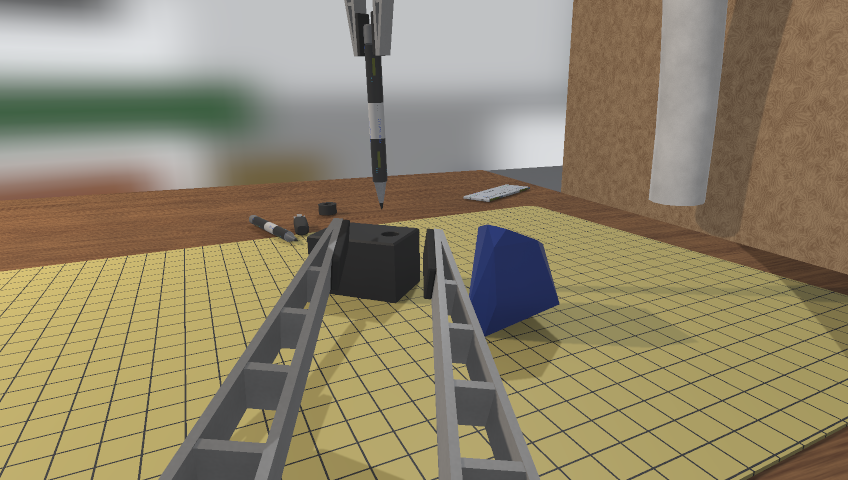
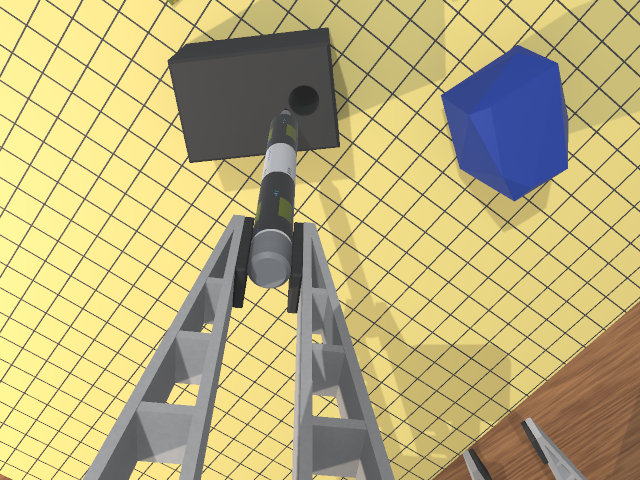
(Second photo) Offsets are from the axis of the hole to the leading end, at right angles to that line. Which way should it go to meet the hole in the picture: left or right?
Right
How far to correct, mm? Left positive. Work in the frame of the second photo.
-6.5 mm
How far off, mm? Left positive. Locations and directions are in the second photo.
6.5 mm
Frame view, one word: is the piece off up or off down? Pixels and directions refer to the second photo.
up
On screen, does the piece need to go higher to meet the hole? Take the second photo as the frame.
No
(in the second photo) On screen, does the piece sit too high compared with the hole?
Yes
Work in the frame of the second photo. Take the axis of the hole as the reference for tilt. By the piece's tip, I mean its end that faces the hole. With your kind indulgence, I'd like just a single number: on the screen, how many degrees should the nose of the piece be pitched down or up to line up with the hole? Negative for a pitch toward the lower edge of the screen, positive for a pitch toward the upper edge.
-3°
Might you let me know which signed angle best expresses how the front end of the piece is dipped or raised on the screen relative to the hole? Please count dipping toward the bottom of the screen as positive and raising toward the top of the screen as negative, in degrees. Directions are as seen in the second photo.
-3°
